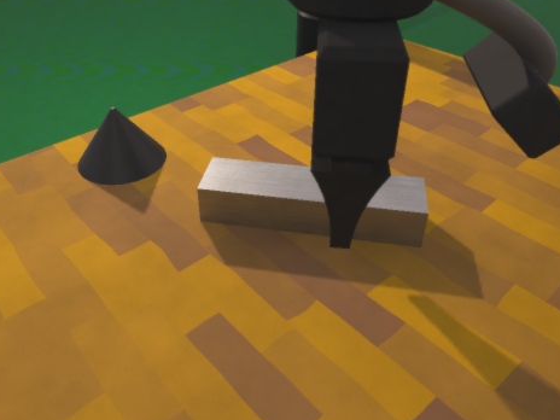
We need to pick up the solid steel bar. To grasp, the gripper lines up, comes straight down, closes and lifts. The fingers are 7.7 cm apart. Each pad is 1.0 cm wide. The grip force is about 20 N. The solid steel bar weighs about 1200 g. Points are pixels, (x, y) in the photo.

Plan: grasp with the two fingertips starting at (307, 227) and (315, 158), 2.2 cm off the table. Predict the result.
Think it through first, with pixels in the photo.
Way in: clear.
The fingers overlap it by 0.6 cm from their tips.
Width at the pads: 3.7 cm
Once gripped, the pads press on it head-on.
Weight: about 1200 g
Center of mass: (310, 199), 0.1 cm horizontally from the middle of where it's gripped
The pads can hold that.
Answer: It's held firmly, and lifts cleanly.
